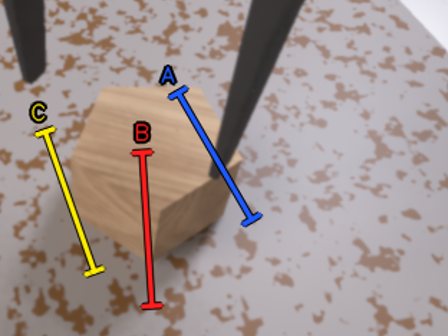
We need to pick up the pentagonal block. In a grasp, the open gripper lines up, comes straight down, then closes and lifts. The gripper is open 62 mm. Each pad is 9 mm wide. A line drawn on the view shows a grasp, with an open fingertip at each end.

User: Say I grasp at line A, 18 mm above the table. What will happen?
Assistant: It's held firmly, and lifts cleanly.
